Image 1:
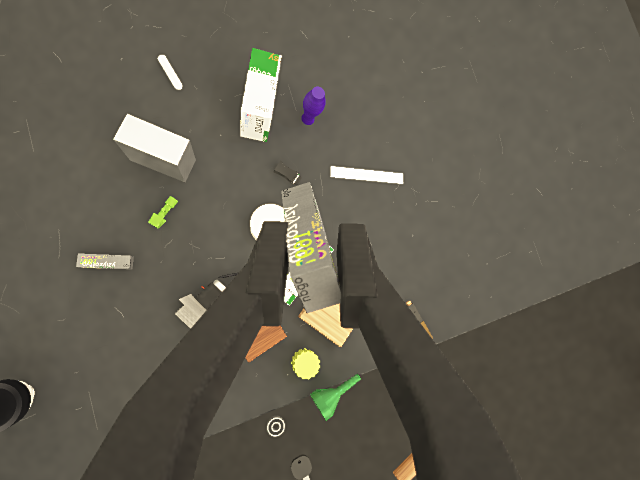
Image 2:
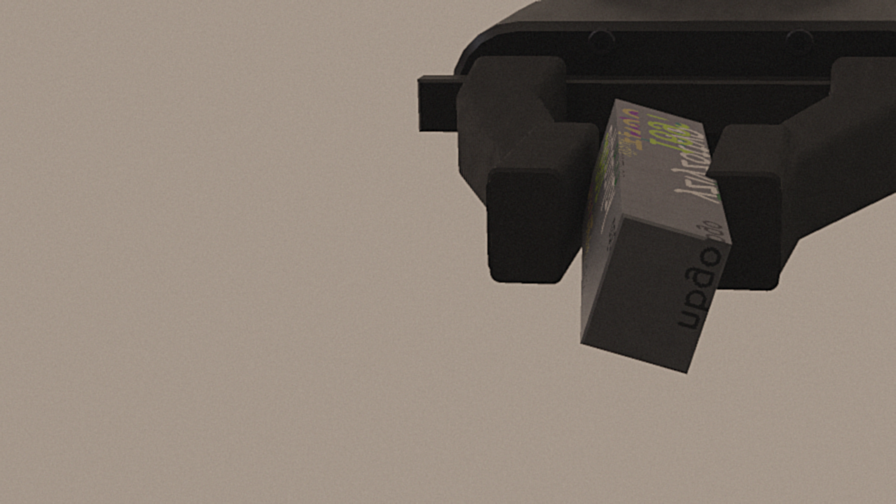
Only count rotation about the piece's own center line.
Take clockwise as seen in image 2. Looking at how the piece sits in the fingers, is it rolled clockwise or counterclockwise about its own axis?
clockwise
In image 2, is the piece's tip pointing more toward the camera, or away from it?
toward
